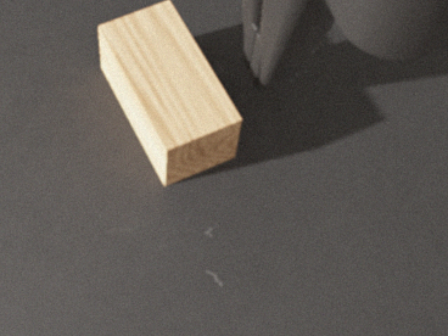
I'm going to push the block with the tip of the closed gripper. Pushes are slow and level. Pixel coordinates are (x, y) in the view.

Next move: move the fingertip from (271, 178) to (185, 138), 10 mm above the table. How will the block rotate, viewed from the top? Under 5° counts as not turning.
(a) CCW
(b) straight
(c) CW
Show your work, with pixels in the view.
In the view, it goes mostly left.
The center of mass is at (167, 92).
The push's line passes below the center of mass.
Pushing left, below the center of mass, turns it clockwise.
Answer: c
